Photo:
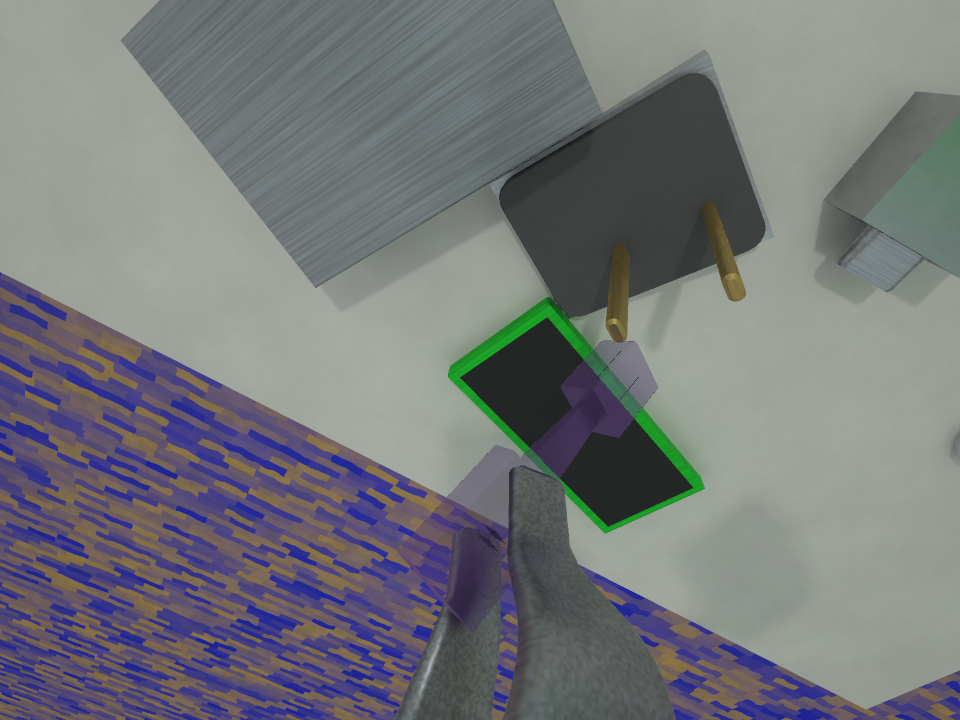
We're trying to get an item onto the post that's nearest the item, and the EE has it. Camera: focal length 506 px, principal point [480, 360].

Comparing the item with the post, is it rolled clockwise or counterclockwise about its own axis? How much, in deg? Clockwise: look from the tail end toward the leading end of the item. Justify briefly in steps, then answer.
Across its leading end, its midline runs from [618, 340] to [641, 386]
Matched to the post, that would run from [617, 340] to [641, 386]
So it's rolled about 1° clockwise
Answer: 1° clockwise
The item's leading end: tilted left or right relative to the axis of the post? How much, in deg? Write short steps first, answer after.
Leading end at [629, 363]
50 mm back along its center line: [522, 490]
If it were straight, that would be at [626, 499]
The difference has a component of 109.0 px left
At about 4.39 px/mm, that's 109.0 / 4.39 = 24.8 mm
Its tail end leans asin(24.8 / 50) = 30° that way, so its leading end points right
Answer: 30° right
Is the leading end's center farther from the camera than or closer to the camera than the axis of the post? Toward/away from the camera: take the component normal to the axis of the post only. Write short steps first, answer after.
Leading end at [629, 363], post at [616, 332]
Gap along the axis ≈ 9.8 mm
Pushed straight on, it lands at [630, 345]
Its miss has a component of 11.8 px farther from the camera
Scale that way ≈ 2.76 px/mm
Offset = 11.8 / 2.76 = 4.3 mm
Answer: Farther
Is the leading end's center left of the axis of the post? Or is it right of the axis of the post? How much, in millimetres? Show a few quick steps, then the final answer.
Leading end at [629, 363], post at [616, 332]
Gap along the axis ≈ 9.8 mm
Pushed straight on, it lands at [630, 345]
Its miss has a component of 14.7 px right
Scale that way ≈ 3.41 px/mm
Offset = 14.7 / 3.41 = 4.3 mm
Answer: 4.3 mm right
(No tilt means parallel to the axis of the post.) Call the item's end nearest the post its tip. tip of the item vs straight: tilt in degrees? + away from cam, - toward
-13°
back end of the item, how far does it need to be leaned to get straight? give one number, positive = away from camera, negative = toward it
-13°
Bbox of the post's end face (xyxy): [609, 324, 622, 341]
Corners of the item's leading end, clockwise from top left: [600, 339], [636, 340], [659, 388], [623, 384]
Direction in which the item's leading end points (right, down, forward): [0.66, -0.63, 0.41]
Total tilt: 32°
